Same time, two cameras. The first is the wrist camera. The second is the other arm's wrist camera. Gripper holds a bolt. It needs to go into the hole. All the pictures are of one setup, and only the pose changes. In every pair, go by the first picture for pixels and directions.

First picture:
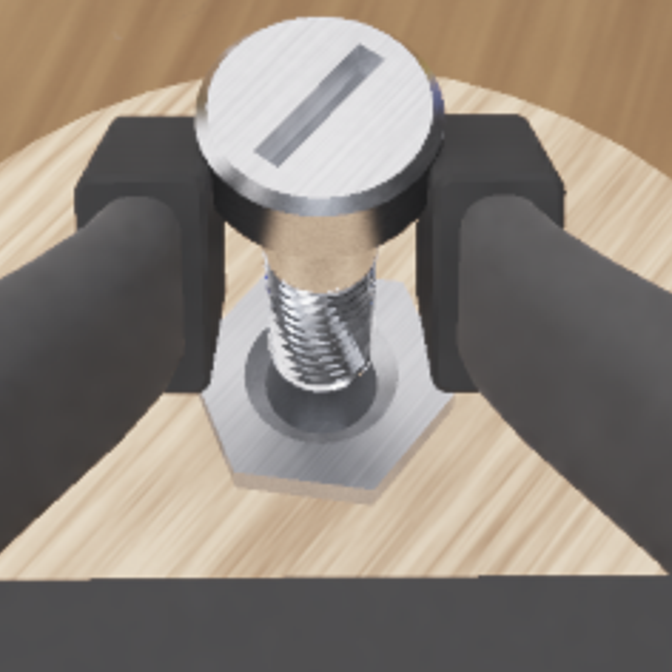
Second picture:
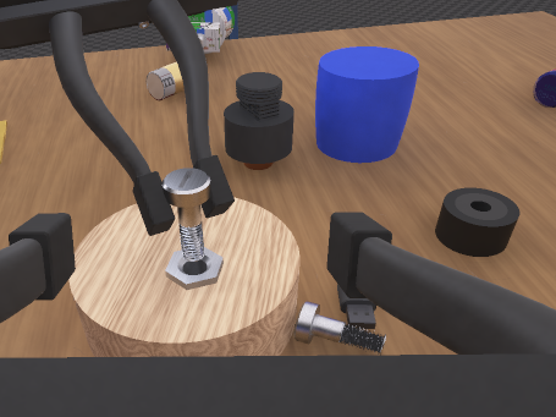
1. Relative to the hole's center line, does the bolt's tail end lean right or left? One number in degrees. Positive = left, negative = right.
0

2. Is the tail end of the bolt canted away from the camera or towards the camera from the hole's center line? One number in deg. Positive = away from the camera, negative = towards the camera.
0

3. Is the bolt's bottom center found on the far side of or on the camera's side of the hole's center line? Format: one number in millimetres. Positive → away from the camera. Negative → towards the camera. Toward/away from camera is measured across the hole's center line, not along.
0
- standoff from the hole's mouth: 5 mm

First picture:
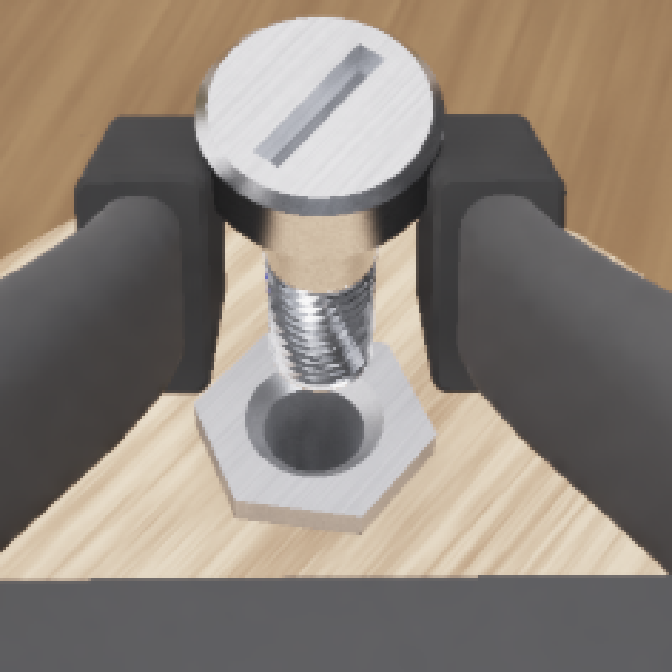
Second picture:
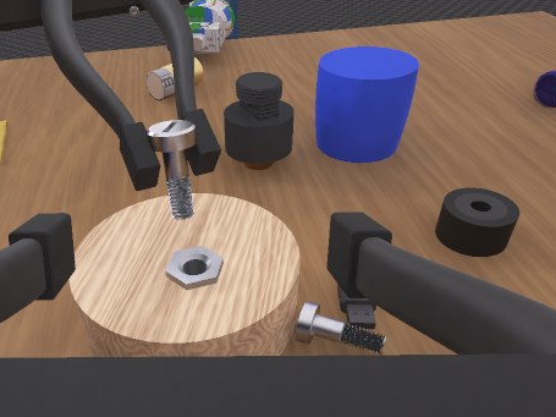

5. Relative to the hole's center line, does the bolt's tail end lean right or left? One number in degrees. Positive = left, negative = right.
1

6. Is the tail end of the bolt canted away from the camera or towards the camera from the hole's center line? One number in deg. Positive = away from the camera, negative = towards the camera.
-9

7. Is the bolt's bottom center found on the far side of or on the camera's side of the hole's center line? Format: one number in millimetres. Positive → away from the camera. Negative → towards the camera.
-7
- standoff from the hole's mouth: 22 mm
